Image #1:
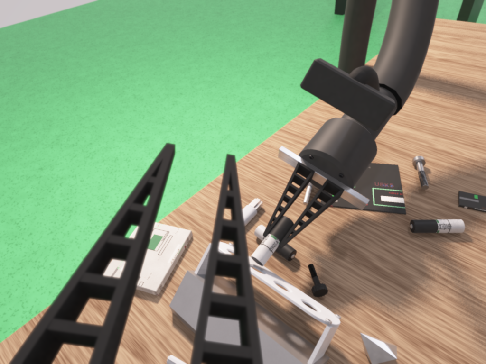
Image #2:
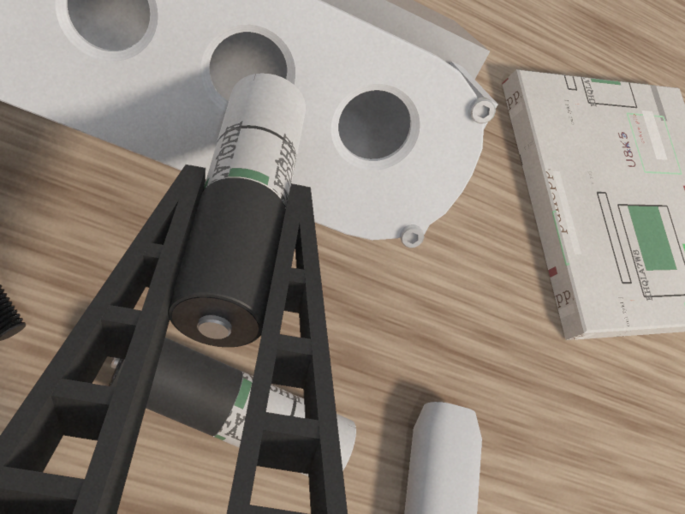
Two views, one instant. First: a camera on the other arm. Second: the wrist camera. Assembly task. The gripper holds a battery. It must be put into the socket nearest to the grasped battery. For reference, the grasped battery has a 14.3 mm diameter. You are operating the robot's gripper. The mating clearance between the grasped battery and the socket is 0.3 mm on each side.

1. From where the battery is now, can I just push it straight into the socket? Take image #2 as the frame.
Not yet. Tilt the battery's tail end 9° to the right and 24° nearer to the camera, pivoting on its tip. Shift the battery 3.8 mm to the left and 4.3 mm nearer to the camera. Then guide it straight in.
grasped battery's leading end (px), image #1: (256, 261)
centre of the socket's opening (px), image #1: (257, 269)
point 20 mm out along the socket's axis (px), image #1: (268, 249)
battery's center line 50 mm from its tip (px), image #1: (288, 220)
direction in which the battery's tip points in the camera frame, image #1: [-0.62, 0.70, -0.36]
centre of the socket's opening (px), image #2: (248, 72)
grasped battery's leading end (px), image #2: (268, 102)
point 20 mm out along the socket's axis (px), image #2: (246, 103)
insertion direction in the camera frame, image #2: [-0.10, -0.46, 0.88]
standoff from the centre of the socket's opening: 4.7 mm
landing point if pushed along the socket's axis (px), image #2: (268, 95)
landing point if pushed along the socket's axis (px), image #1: (254, 266)
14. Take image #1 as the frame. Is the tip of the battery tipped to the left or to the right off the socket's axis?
left
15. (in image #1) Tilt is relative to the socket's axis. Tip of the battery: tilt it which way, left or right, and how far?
10° to the right
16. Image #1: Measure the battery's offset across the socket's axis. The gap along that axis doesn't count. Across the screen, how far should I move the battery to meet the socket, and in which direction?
3.8 mm to the right
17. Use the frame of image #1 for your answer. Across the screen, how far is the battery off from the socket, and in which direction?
3.8 mm to the left
